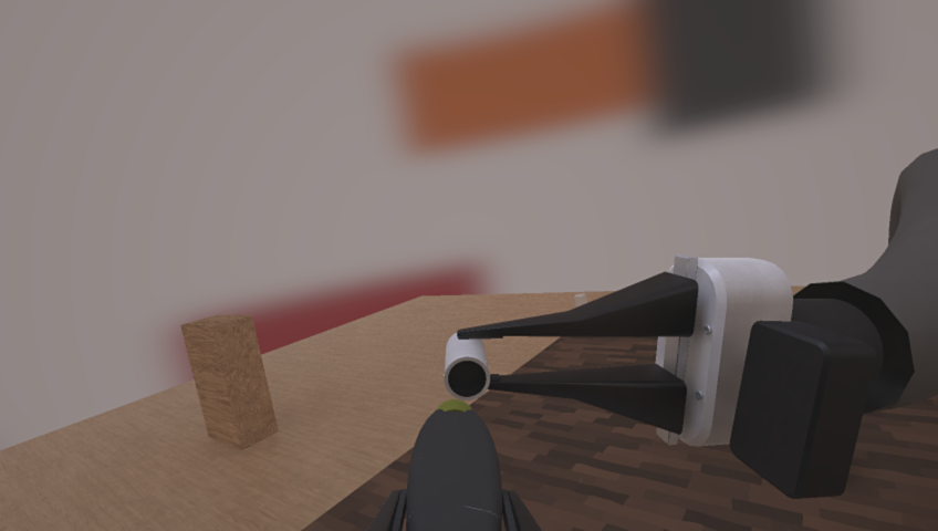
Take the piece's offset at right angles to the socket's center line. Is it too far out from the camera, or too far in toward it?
Too far out from the camera, 2.4 mm.

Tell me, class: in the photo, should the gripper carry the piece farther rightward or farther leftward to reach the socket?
It should carry it farther rightward.
